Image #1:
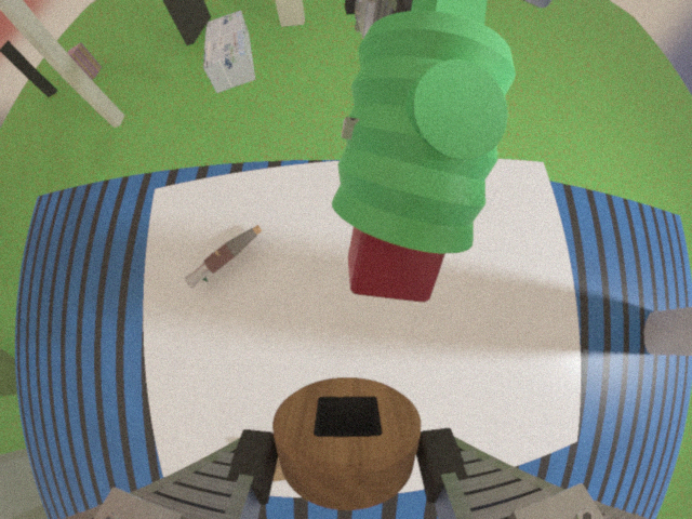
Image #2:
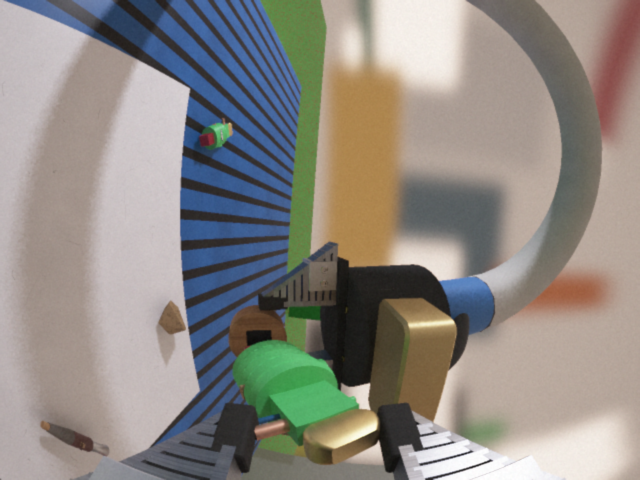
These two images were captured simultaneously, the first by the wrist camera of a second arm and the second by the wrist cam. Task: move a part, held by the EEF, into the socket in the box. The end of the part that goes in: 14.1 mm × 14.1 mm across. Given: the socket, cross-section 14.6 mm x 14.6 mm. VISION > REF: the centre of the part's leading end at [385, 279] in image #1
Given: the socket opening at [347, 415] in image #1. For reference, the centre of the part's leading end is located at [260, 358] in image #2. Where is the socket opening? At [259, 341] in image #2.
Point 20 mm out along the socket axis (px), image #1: [347, 338]
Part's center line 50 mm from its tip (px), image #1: [442, 6]
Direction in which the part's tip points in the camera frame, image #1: [-0.17, 0.89, 0.43]
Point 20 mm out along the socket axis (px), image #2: [260, 358]
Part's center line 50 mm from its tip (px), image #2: [311, 408]
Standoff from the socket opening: 32.0 mm
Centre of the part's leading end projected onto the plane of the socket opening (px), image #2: [258, 330]
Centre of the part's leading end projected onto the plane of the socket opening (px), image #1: [379, 413]

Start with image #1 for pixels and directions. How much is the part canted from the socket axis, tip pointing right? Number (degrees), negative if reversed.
-11

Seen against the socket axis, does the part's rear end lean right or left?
Right

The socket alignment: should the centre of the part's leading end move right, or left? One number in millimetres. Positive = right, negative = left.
-7.1

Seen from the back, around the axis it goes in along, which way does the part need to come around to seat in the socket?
Clockwise

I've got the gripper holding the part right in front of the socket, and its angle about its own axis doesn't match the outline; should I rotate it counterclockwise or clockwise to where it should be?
Rotate it 2° clockwise.

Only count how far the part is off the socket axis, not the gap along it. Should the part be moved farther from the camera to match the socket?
No

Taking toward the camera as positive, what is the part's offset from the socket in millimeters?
-0.8 mm

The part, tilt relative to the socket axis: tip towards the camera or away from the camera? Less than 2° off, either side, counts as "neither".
Away

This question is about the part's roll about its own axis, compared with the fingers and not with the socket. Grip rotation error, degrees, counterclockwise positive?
+5°

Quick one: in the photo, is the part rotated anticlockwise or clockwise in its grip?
It's rotated anticlockwise in its grip.
